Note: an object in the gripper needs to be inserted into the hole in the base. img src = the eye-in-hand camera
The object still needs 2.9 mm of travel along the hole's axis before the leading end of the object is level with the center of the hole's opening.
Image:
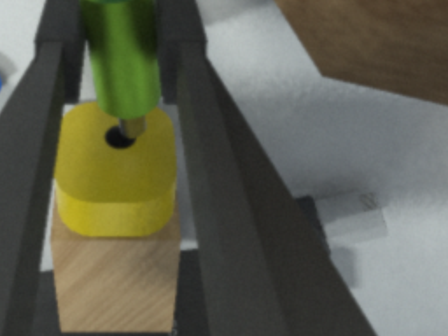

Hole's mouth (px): (120, 136)
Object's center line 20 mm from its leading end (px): (124, 58)
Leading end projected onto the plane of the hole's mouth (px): (132, 137)
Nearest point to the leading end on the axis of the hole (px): (120, 127)
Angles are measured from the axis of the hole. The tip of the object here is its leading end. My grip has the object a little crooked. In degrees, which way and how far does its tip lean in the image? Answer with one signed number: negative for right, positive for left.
-5.5°
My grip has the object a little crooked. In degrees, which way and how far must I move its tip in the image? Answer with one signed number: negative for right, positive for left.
5.5°
